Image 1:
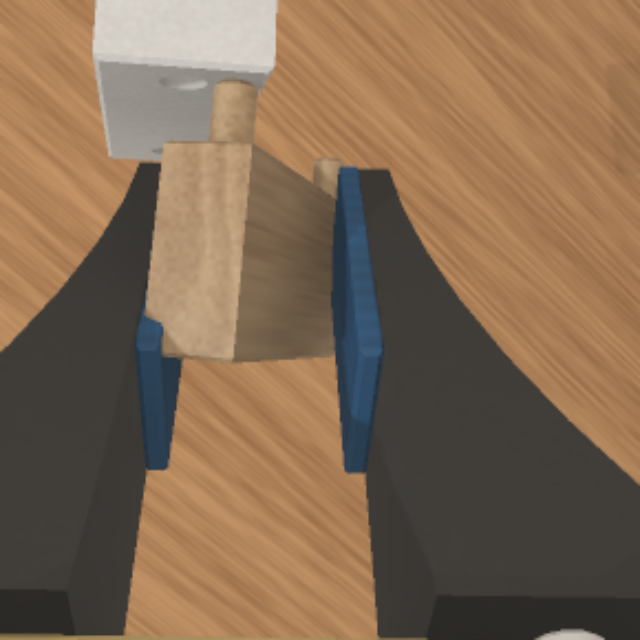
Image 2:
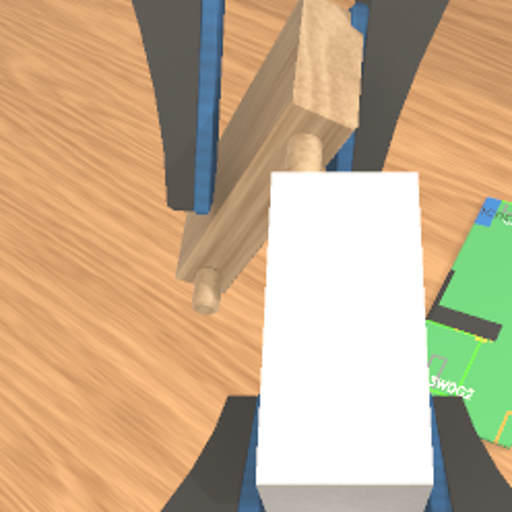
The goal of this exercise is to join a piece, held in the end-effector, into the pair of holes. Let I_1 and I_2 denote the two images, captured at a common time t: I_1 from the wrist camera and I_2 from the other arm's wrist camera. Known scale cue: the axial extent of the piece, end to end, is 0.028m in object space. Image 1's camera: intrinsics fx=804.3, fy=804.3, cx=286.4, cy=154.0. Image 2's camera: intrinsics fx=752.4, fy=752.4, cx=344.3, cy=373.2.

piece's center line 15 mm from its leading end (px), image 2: [257, 176]
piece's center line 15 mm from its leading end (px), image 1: [281, 248]
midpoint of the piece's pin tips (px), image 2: [246, 256]
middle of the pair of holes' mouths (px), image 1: [174, 123]

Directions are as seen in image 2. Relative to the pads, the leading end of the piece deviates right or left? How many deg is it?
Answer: left, 3°

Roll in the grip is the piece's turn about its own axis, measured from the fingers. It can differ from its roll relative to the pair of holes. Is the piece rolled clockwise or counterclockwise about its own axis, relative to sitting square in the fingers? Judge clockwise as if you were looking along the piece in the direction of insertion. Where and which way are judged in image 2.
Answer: counterclockwise

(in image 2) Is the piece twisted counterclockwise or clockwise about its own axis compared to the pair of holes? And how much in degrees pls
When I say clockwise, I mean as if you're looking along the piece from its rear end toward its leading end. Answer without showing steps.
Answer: counterclockwise, 29°
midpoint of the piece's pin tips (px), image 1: [291, 128]
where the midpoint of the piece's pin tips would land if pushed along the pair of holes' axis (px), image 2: [246, 261]
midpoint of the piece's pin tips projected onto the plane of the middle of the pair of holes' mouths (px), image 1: [291, 122]
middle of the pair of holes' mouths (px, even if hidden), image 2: [343, 277]

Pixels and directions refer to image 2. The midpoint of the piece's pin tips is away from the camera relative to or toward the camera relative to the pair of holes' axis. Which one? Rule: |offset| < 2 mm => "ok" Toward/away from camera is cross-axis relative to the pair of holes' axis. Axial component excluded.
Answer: toward
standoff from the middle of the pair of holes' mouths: 0.7 mm
